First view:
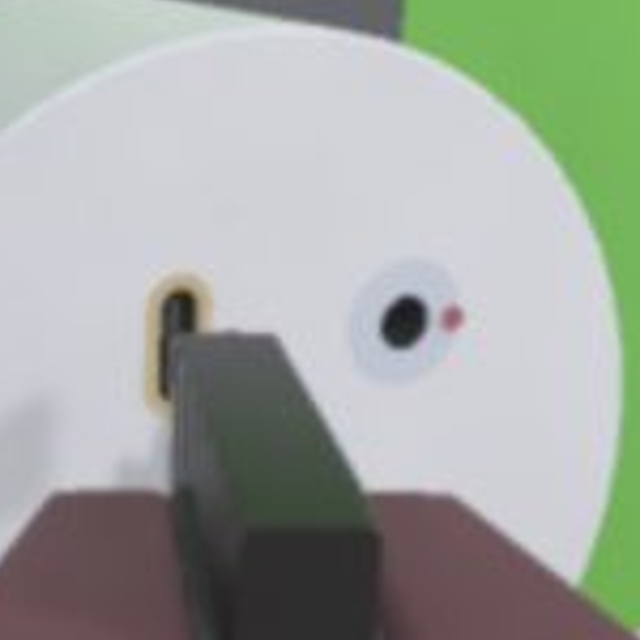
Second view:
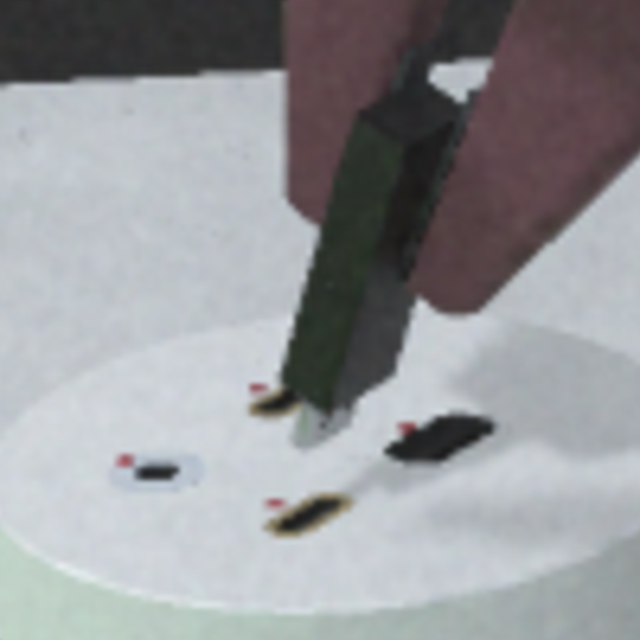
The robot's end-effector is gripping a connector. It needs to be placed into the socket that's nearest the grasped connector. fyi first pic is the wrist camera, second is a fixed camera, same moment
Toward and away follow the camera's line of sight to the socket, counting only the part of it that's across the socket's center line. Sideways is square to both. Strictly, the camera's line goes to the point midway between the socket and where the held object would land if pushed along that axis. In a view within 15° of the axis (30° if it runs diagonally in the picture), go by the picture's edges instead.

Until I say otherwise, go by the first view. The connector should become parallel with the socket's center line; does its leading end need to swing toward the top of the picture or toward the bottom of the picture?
down
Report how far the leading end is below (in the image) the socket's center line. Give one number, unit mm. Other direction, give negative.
1.2
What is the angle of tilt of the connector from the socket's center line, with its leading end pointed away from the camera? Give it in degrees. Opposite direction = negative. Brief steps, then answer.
Leading end at [210, 385]
30 mm back along its center line: [271, 546]
If it were straight, that would be at [474, 545]
The difference has a component of 144.3 px nearer to the camera
At about 14.63 px/mm, that's 144.3 / 14.63 = 9.9 mm
Its back end leans asin(9.9 / 30) = 19° that way, so its leading end points further from the camera
Final answer: 19
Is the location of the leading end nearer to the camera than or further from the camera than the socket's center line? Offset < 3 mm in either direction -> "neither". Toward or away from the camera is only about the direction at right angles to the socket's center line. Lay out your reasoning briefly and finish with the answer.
The first view: leading end at [210, 385], socket at [177, 346]
The second view: leading end at [320, 433], socket at [309, 515]
Let g be the gap along the axis, d the offset away from the first view's camera, and s the offset downward in the first view
s ≈ 1.2 mm
In the first view it looks 3.4 mm out along the axis: 0.52 g + 0.85 d - 0.01 s = 3.4
In the second view it looks 8.2 mm out along the axis: 0.91 g + 0.4 d + 0.12 s = 8.2
Solving: g = 9.7 mm, d = -1.9 mm
Final answer: neither
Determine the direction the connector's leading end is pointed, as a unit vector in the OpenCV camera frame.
[-0.01, -0.33, 0.94]
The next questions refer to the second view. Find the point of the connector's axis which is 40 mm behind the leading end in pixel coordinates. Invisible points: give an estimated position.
[410, 120]
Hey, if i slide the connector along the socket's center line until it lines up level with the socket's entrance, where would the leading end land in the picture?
[326, 520]
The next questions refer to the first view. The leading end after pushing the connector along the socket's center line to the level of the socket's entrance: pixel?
[149, 347]
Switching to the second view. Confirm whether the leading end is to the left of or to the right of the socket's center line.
right
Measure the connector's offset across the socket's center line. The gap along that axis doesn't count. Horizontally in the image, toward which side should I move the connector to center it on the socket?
The left.
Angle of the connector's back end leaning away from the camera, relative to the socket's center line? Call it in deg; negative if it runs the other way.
-16
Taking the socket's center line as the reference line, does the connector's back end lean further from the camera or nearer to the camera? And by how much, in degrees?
nearer, 16°
